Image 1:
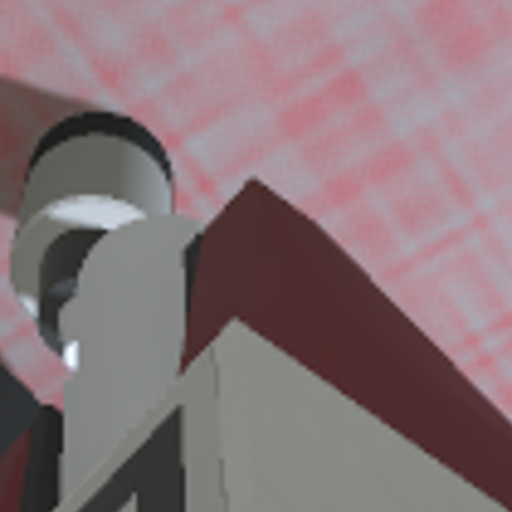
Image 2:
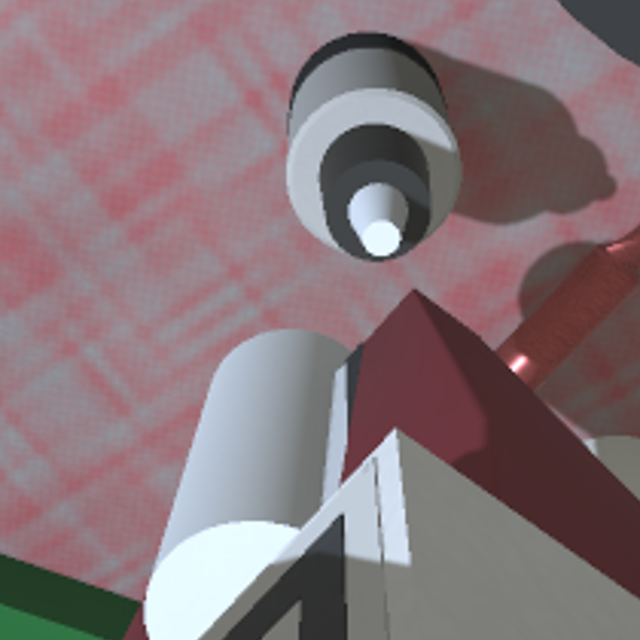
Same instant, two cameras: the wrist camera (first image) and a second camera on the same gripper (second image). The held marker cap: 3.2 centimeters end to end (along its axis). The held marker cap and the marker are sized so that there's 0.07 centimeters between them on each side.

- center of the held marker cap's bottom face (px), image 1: (163, 290)
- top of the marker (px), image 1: (82, 356)
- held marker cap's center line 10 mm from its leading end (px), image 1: (170, 352)
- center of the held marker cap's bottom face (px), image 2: (293, 406)
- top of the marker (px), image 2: (381, 238)
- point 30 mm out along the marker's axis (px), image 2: (399, 391)
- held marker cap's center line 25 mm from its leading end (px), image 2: (268, 561)
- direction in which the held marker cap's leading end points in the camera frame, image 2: [0.07, -0.41, 0.91]
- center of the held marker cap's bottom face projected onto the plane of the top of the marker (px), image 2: (295, 360)
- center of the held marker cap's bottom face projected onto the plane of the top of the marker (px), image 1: (163, 243)
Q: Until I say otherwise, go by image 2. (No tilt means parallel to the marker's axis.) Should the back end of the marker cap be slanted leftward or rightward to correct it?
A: It should be slanted rightward.
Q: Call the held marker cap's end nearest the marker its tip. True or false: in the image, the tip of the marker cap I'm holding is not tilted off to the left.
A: True
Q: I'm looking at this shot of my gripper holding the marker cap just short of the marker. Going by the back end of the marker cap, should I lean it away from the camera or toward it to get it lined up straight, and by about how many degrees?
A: Away from the camera, 2.2°
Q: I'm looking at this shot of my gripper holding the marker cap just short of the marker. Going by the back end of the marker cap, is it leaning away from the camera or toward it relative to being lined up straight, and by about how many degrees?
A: Toward the camera, 2.2°
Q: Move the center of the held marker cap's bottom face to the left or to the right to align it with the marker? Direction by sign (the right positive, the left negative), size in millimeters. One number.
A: +8
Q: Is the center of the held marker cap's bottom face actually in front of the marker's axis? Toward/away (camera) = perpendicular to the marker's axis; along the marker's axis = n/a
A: no
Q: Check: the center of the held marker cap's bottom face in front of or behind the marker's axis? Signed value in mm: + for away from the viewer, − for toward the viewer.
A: +12
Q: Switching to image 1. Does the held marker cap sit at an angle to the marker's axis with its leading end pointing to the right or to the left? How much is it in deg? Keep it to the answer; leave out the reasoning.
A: left, 3.2°
